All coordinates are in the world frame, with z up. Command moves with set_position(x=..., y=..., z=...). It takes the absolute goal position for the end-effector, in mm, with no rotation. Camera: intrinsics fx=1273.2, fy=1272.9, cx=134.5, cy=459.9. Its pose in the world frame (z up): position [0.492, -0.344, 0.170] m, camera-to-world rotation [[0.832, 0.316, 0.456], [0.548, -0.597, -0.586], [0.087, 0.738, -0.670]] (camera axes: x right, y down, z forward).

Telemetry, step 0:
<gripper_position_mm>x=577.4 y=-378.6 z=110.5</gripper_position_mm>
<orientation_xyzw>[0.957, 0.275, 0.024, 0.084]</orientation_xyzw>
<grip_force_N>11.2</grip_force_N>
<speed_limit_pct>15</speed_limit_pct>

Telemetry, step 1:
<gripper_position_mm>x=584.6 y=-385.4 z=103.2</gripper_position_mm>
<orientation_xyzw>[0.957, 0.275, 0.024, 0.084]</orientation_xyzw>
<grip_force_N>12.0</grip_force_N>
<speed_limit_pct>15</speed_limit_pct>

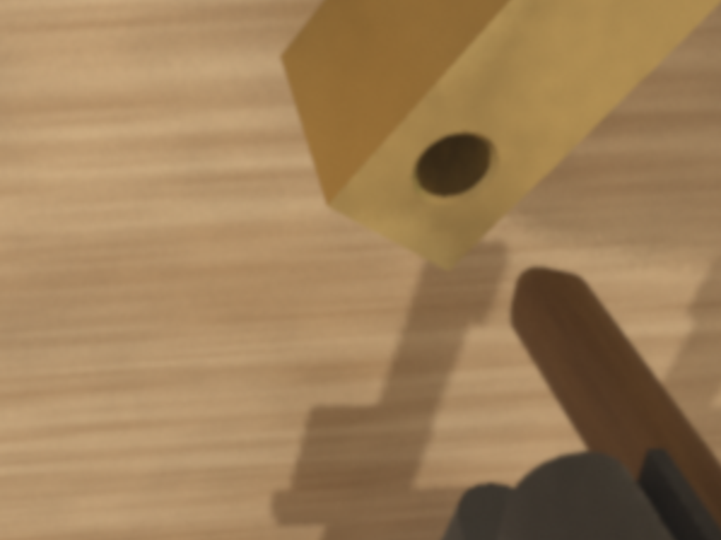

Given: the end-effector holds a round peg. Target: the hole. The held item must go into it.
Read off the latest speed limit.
15%
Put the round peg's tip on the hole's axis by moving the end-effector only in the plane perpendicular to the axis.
set_position(x=584.6, y=-388.6, z=103.2)
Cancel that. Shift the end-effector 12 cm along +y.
set_position(x=584.6, y=-265.4, z=103.2)
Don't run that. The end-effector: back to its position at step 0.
set_position(x=577.4, y=-378.6, z=110.5)
